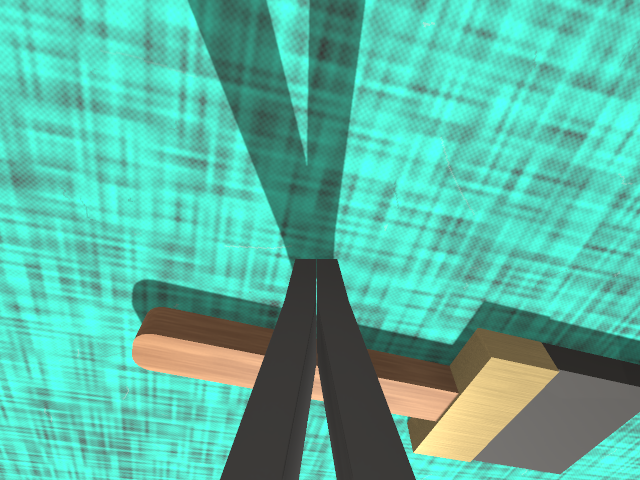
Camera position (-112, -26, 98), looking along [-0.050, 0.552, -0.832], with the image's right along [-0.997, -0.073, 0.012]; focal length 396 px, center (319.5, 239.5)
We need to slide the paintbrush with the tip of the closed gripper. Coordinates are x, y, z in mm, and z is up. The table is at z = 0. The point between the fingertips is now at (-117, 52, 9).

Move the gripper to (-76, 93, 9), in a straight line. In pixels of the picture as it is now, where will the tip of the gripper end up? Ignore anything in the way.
(191, 373)

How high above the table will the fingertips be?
9 mm

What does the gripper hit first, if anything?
The paintbrush

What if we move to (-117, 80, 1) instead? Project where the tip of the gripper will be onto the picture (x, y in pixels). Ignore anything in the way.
(311, 335)
